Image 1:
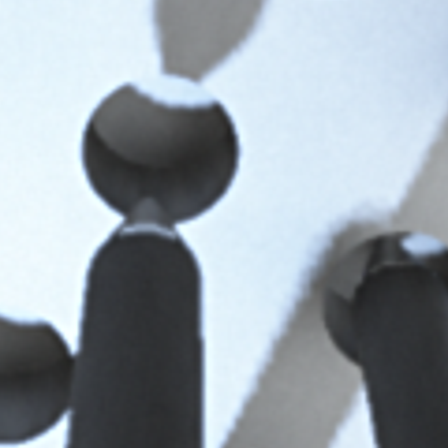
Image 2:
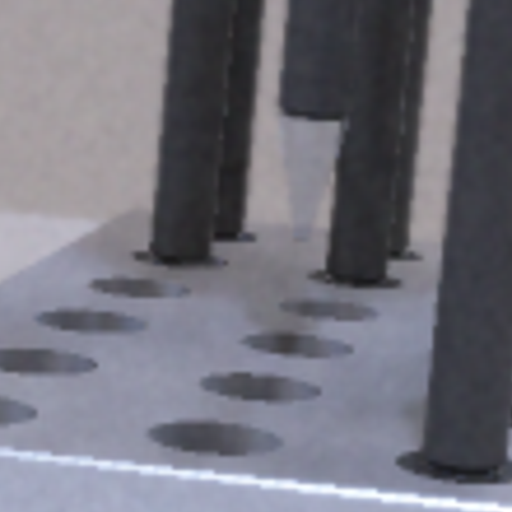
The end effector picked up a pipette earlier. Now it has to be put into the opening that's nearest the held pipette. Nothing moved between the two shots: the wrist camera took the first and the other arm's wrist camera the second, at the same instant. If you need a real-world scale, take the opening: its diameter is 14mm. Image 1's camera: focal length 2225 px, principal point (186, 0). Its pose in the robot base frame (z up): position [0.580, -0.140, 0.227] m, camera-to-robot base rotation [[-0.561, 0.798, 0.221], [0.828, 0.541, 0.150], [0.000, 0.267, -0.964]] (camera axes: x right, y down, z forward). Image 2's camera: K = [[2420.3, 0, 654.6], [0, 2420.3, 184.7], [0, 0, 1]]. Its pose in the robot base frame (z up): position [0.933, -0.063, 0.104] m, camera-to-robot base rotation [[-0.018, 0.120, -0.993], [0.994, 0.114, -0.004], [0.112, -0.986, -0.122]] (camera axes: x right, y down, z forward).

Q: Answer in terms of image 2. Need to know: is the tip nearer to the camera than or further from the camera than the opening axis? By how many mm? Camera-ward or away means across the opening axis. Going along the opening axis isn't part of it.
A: 0.4 mm nearer

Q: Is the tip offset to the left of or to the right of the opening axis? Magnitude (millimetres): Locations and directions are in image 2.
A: 0.7 mm left
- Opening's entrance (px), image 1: (160, 151)
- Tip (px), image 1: (147, 207)
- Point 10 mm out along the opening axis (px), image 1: (158, 191)
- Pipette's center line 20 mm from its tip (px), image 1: (142, 305)
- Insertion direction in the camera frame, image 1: [0.00, -0.27, 0.96]
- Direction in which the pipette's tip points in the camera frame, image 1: [0.00, -0.27, 0.96]
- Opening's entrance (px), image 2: (297, 345)
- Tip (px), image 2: (301, 238)
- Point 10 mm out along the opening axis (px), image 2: (304, 266)
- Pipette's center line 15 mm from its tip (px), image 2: (312, 119)
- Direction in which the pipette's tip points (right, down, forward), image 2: [-0.11, 0.99, 0.12]
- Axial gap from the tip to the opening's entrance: 13.5 mm
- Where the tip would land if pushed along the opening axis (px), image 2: (291, 345)
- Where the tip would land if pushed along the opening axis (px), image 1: (150, 152)

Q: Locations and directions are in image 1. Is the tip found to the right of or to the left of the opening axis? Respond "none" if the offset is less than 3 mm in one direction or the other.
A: none
